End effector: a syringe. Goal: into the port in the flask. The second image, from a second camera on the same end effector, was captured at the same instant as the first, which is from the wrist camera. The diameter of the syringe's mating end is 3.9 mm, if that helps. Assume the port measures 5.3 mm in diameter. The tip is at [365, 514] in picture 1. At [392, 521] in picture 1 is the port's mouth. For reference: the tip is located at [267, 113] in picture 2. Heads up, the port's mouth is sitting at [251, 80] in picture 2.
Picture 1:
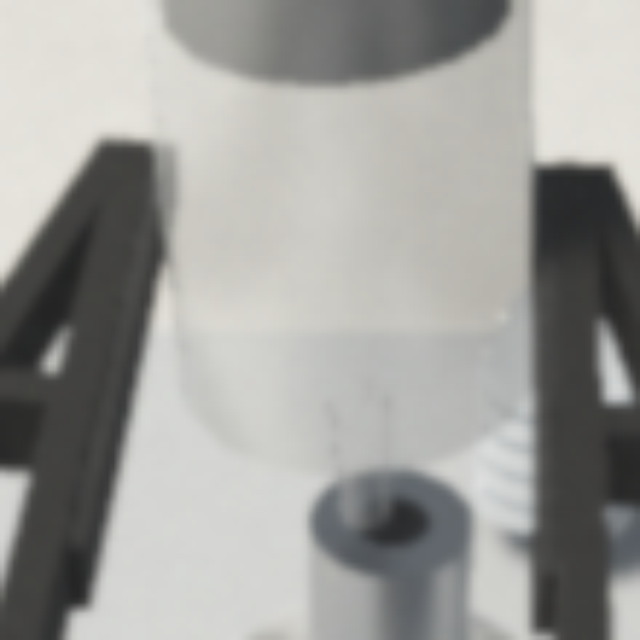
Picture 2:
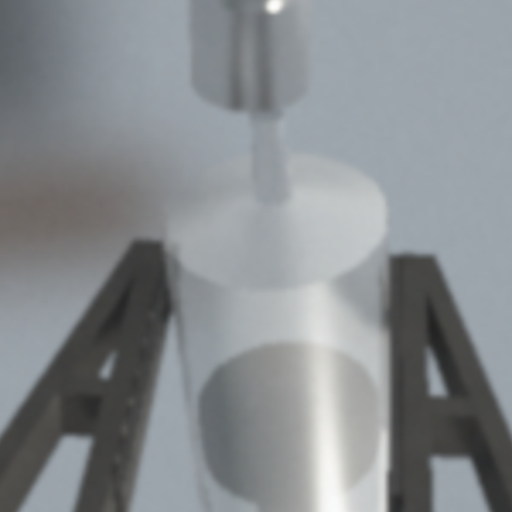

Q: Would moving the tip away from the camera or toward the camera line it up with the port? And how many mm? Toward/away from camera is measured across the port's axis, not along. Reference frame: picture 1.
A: away, 2.0 mm
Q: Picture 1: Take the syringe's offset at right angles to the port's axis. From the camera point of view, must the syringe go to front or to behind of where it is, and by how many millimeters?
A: To behind, 2.0 mm
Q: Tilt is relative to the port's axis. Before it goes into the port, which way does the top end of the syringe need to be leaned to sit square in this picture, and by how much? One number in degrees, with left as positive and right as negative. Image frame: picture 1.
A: -3.9°
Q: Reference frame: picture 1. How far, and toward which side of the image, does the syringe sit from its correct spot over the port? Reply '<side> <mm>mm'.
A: left 1.8mm
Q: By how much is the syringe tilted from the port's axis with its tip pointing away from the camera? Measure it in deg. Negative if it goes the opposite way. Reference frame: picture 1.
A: -1.3
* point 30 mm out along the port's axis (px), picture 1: [406, 155]
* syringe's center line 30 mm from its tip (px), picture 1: [344, 134]
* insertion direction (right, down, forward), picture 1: [-0.03, 0.84, 0.54]
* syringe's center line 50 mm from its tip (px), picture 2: [292, 468]
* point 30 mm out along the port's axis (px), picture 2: [250, 317]
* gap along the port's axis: 2.3 mm
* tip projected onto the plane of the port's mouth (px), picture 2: [267, 92]
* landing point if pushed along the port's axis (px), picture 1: [364, 540]
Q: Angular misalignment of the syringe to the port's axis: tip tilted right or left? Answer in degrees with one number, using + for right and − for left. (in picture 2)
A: -4.0
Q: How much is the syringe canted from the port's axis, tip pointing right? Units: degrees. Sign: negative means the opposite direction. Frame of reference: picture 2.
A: -4.0
